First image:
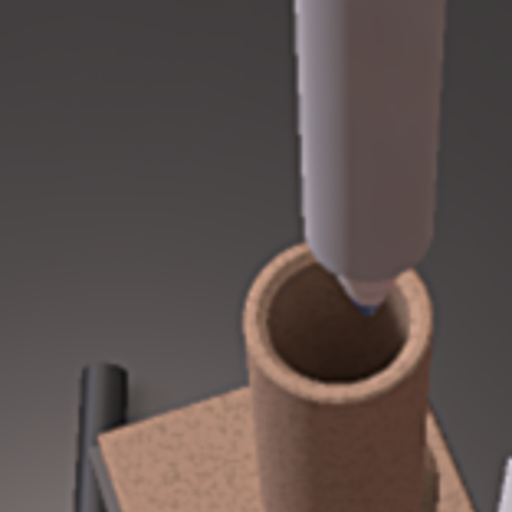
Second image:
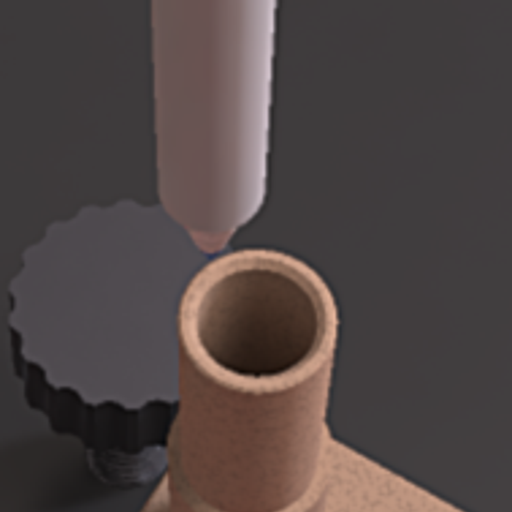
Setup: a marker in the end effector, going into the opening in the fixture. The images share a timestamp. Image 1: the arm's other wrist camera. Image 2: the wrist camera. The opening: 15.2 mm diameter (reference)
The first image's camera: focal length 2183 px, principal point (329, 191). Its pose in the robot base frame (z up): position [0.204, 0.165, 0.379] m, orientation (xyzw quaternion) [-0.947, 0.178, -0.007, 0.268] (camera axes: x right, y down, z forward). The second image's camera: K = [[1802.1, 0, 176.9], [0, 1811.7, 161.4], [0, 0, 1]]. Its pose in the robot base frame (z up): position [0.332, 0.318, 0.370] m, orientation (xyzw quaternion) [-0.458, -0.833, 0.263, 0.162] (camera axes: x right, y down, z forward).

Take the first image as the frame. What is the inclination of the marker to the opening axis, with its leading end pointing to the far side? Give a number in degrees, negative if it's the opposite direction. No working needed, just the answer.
0
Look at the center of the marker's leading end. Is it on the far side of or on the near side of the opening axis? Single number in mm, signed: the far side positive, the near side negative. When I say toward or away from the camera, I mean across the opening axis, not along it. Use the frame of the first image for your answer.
-5.6
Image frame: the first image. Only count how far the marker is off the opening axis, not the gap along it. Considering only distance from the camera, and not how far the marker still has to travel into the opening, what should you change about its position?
Move it farther from the camera
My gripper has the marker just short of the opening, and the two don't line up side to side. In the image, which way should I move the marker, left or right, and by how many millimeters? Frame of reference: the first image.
Left, 3.0 mm
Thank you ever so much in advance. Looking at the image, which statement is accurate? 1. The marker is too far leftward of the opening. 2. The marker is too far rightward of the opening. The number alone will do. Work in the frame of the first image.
2
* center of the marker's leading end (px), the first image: (368, 309)
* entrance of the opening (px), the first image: (338, 316)
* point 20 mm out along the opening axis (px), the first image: (337, 216)
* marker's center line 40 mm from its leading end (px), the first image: (370, 76)
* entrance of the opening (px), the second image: (257, 318)
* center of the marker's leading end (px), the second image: (210, 256)
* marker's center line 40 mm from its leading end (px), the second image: (212, 61)
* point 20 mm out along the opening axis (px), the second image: (261, 238)
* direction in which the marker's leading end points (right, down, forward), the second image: [0.01, 0.53, 0.85]
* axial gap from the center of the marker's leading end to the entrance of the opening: 11.4 mm
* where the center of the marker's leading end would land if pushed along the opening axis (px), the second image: (210, 300)
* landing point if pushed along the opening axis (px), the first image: (367, 363)
